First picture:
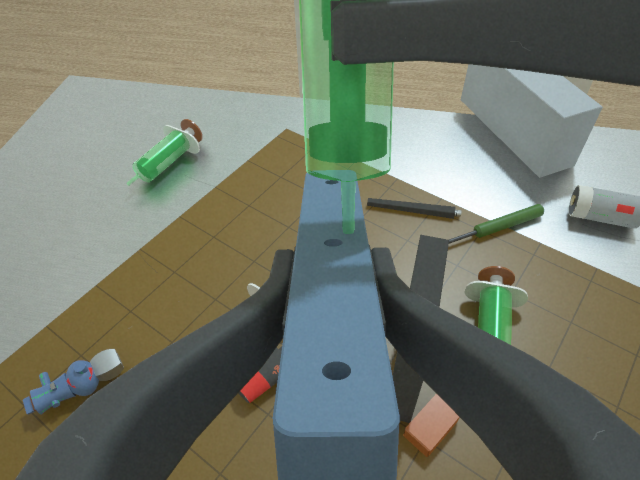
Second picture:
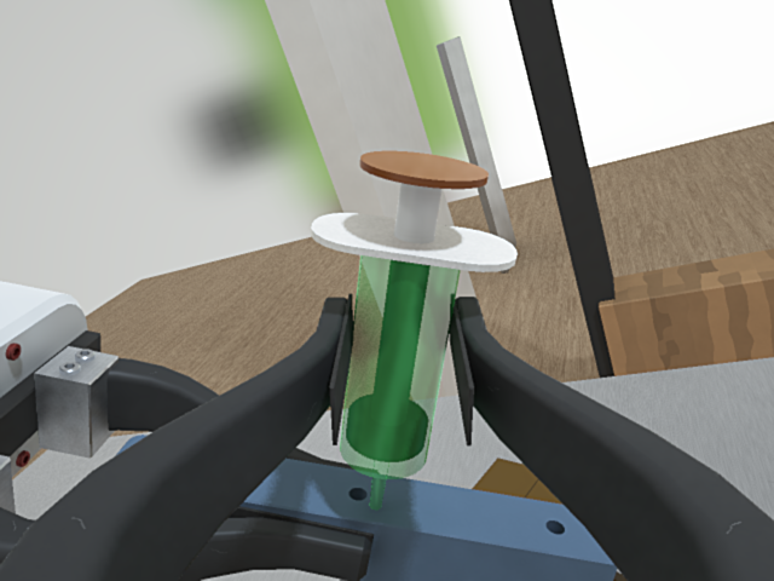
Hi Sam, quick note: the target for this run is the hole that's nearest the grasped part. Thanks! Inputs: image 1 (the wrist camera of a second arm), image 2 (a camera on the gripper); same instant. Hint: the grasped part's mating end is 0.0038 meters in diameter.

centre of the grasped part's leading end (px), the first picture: (348, 231)
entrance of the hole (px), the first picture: (333, 242)
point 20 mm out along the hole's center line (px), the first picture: (331, 167)
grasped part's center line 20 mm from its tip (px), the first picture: (348, 158)
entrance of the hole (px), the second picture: (358, 493)
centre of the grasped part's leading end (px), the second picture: (375, 505)
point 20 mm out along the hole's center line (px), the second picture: (366, 430)
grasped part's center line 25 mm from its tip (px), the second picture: (387, 423)
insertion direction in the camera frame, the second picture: [-0.12, 0.91, 0.39]
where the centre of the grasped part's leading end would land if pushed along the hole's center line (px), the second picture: (375, 508)
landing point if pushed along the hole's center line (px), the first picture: (348, 234)
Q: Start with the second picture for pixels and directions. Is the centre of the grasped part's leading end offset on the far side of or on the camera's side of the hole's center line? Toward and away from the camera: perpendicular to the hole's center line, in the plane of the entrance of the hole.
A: camera's side
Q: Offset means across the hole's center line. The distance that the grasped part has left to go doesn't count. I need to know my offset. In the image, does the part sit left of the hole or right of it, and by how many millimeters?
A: Right of it, 4.8 mm
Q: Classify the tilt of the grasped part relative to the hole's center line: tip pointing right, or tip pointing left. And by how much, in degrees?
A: 0°
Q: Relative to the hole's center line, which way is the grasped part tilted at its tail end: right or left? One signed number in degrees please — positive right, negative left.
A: 0
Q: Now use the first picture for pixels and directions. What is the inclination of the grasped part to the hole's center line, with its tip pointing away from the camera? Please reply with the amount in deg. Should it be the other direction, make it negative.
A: 0
